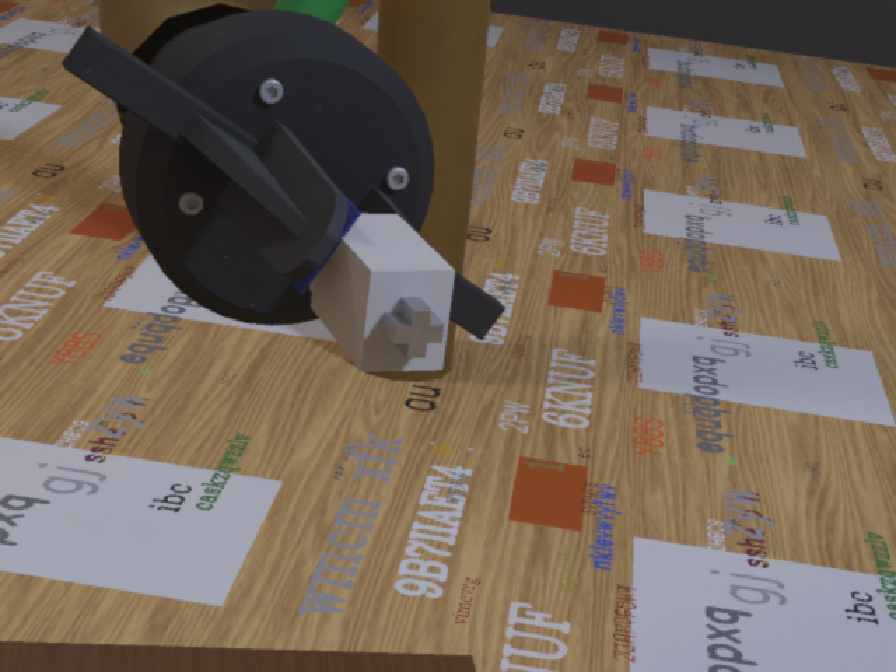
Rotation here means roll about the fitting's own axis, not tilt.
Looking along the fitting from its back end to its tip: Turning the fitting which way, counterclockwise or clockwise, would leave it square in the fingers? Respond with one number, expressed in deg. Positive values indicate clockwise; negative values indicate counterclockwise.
-32
